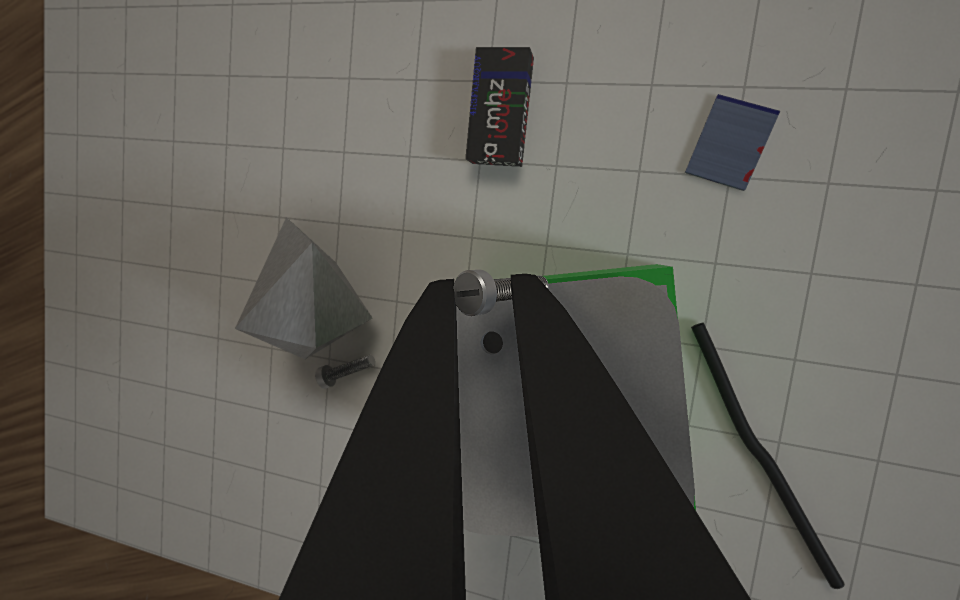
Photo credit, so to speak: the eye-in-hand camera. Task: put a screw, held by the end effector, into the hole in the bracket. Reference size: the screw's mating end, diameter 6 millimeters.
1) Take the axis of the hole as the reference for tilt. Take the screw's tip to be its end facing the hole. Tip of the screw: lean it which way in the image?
Left
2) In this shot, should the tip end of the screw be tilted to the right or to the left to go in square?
It should be tilted to the left.
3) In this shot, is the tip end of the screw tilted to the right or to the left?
It's tilted to the right.
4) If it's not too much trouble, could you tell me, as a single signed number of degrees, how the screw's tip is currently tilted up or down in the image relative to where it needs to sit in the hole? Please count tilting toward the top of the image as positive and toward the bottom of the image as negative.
+5°
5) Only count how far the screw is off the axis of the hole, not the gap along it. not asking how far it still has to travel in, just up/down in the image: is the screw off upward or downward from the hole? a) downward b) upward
b
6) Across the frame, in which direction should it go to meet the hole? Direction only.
left
